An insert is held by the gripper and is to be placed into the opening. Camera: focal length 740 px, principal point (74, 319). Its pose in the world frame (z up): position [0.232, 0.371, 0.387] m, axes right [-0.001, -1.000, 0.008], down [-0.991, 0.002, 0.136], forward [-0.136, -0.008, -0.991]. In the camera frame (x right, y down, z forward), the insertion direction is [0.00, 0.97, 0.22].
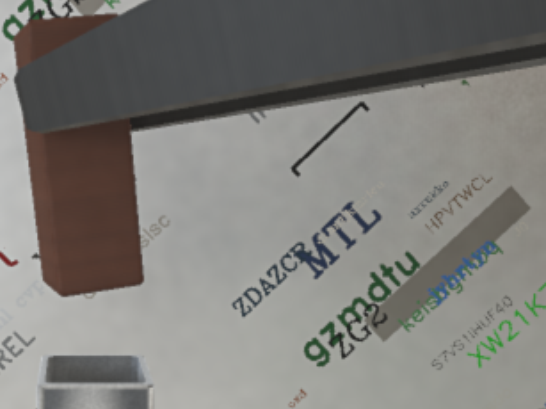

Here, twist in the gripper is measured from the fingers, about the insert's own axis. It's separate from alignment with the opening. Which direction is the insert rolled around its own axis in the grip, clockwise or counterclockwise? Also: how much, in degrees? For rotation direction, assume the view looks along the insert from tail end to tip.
Counterclockwise, 29°
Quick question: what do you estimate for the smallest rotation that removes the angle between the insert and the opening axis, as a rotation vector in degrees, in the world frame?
[1, 1, -6]
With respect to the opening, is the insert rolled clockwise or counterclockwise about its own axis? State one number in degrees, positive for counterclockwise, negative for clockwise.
13
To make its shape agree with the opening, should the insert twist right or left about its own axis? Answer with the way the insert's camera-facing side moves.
Left
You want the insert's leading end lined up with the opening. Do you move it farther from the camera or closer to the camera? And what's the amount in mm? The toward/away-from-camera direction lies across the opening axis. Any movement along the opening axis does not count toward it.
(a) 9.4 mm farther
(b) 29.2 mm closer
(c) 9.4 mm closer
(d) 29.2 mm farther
c
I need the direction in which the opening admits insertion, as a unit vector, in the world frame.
[-1.00, 0.00, -0.09]
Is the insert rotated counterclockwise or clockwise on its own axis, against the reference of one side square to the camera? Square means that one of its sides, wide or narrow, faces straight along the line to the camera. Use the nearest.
Counterclockwise
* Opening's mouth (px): (94, 368)
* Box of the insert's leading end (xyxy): [46, 272, 141, 297]
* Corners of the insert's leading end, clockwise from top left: (46, 283), (117, 272), (141, 285), (62, 297)
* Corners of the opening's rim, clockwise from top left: (48, 355), (137, 355), (146, 383), (44, 383)
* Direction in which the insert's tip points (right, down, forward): [0.11, 0.96, 0.24]
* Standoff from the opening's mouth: 15.2 mm
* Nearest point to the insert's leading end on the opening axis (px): (94, 293)
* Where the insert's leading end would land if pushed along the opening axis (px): (91, 355)
